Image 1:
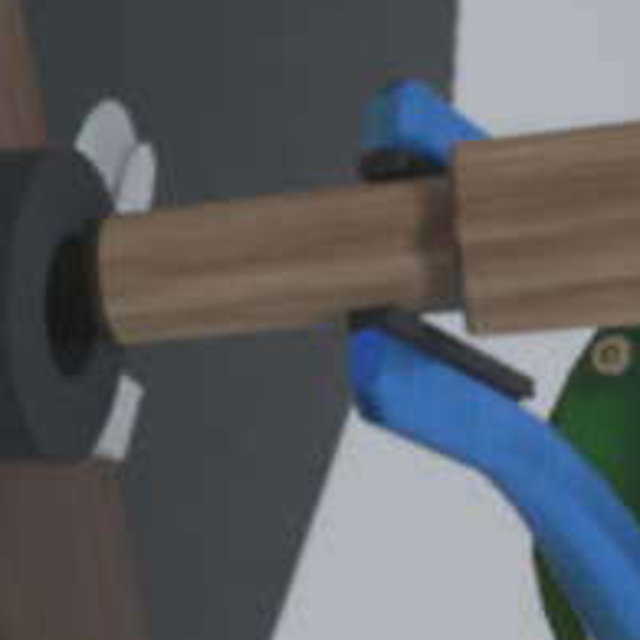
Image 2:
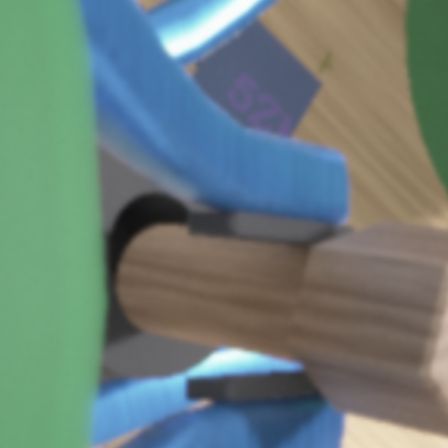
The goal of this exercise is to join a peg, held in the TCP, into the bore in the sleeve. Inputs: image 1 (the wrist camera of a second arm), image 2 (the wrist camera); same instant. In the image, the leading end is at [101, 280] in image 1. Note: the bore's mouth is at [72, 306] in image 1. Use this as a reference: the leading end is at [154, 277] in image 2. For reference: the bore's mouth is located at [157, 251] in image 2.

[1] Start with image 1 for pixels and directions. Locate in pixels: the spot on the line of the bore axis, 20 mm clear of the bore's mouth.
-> [338, 306]
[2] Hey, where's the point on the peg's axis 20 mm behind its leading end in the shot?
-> [367, 252]
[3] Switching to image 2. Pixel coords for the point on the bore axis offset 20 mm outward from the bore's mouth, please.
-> [309, 248]
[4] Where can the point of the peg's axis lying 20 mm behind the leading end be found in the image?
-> [301, 304]
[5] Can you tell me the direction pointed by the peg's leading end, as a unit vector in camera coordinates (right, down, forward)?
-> [-0.76, -0.12, 0.64]
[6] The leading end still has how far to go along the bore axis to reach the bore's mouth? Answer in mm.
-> 1.5 mm
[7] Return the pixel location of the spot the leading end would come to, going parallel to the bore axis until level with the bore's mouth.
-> [144, 277]
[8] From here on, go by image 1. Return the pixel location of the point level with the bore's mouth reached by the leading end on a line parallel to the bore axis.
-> [83, 280]
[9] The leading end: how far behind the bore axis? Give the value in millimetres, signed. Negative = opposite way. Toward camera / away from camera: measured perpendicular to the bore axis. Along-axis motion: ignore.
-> 2.1
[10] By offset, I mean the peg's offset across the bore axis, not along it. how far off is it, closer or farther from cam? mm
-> farther, 2.1 mm
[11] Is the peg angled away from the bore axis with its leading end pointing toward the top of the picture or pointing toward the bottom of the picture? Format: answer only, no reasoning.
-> Down
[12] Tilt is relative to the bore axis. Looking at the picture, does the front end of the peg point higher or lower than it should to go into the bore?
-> lower
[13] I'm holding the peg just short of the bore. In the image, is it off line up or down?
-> up
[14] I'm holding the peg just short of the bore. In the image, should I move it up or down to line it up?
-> down
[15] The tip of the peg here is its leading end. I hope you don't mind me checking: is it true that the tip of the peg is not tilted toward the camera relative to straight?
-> No
